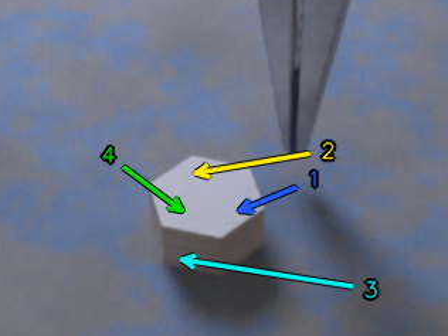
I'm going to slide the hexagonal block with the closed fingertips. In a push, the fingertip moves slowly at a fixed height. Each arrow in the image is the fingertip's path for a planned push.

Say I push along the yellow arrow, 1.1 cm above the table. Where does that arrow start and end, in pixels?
From [308, 153] to [196, 173]

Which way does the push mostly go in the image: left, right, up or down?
left

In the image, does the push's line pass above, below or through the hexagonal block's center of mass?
Above it

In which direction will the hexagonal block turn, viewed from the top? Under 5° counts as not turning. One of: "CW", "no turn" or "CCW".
CCW
